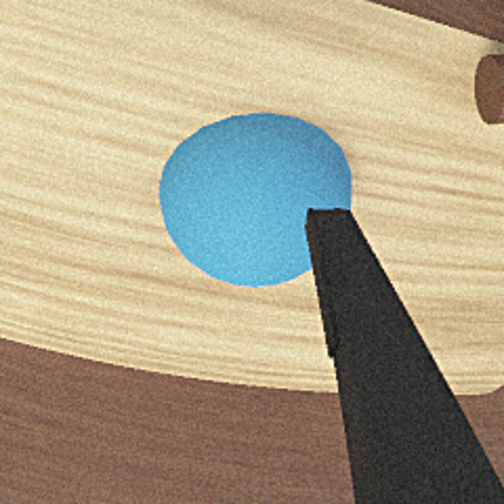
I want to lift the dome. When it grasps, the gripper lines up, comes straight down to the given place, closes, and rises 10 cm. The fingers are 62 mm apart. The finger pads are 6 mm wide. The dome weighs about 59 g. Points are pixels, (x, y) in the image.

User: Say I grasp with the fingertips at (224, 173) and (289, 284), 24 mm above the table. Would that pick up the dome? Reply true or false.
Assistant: false
